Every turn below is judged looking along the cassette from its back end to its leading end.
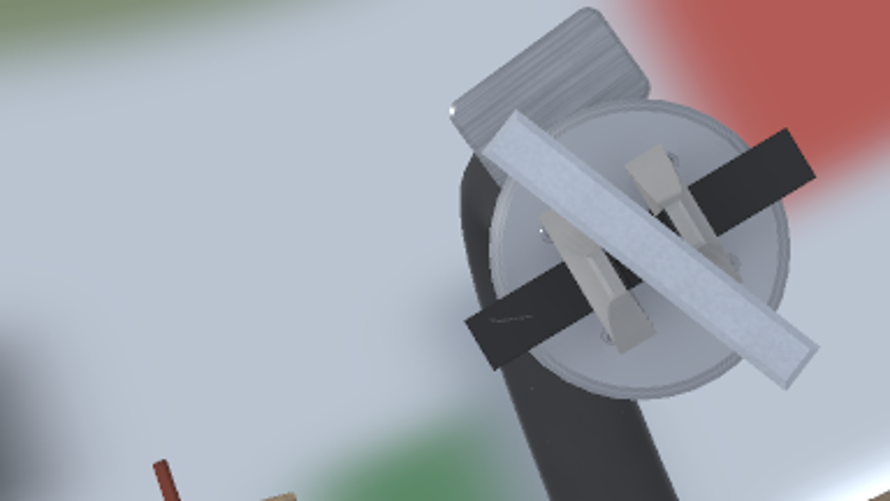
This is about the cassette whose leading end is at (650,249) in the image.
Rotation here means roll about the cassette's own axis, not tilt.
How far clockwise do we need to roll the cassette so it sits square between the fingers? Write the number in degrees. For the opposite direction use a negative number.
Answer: -21
